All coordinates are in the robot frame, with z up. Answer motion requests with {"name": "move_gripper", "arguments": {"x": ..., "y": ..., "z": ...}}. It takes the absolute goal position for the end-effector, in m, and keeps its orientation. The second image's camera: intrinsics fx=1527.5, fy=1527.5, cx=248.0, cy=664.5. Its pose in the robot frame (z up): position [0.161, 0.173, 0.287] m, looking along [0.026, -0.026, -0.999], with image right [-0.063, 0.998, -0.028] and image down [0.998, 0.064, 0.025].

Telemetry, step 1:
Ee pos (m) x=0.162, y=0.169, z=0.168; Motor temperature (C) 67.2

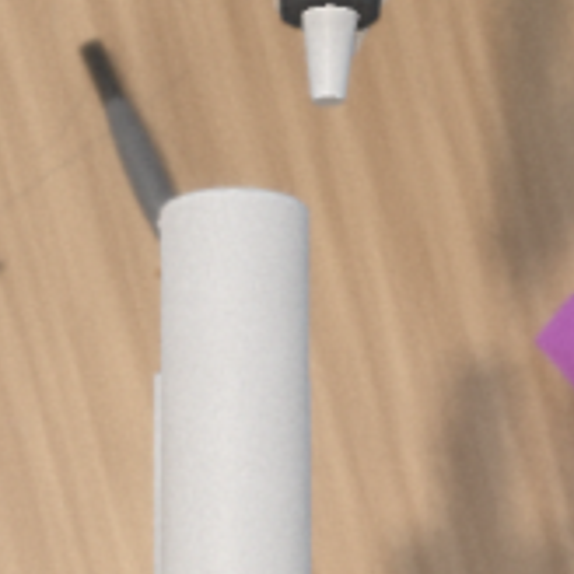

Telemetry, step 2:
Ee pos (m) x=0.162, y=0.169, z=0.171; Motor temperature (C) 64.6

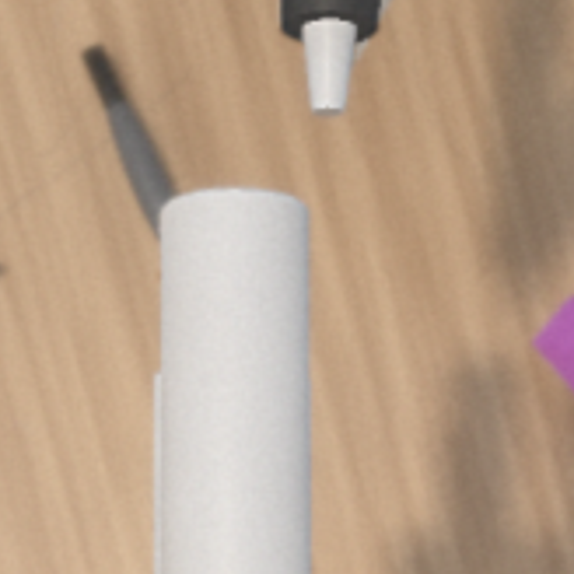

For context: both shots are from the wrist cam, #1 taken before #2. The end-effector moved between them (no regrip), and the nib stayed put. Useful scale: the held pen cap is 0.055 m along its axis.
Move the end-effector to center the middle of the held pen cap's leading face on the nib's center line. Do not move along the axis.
{"name": "move_gripper", "arguments": {"x": 0.162, "y": 0.176, "z": 0.170}}
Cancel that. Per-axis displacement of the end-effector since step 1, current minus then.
x=0.000, y=0.000, z=0.003
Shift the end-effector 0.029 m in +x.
{"name": "move_gripper", "arguments": {"x": 0.191, "y": 0.169, "z": 0.171}}
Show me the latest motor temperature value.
64.6 C
